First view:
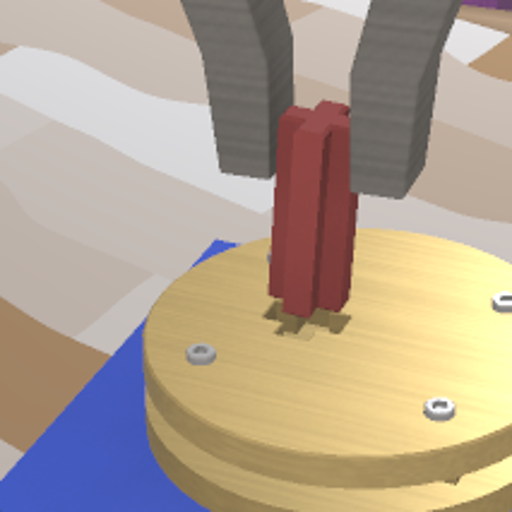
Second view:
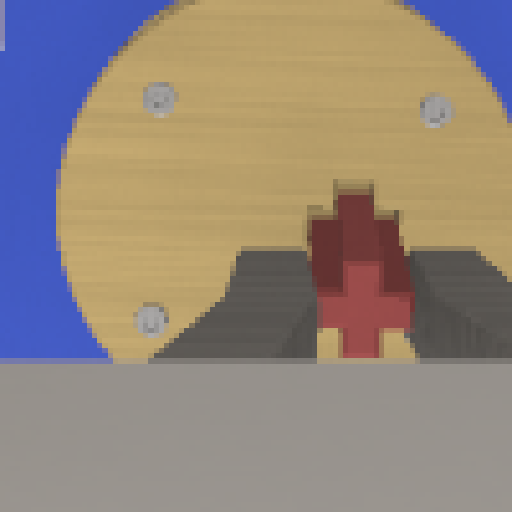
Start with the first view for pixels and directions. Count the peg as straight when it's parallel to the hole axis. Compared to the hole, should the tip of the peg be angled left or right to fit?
Right.

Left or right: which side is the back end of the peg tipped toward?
Right

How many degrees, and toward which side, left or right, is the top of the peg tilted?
3 degrees, right
